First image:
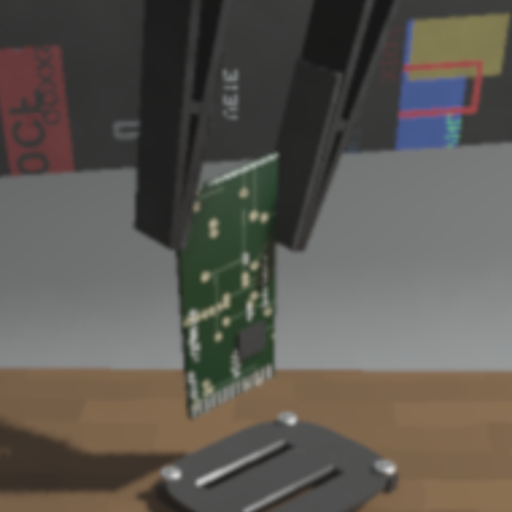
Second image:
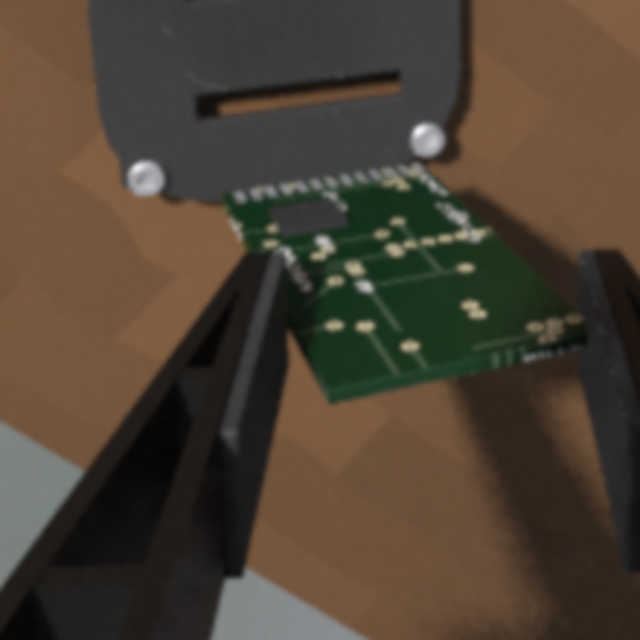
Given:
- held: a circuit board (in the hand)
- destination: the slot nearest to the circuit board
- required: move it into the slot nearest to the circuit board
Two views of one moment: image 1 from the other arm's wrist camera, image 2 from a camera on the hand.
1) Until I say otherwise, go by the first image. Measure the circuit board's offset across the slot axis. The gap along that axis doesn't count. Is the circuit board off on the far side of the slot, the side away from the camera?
Yes
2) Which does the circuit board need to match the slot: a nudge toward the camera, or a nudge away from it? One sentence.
It needs a nudge toward the camera.
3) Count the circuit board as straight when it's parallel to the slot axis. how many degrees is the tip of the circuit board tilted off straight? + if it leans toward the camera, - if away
-7°
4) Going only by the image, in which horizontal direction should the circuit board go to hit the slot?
Rightward
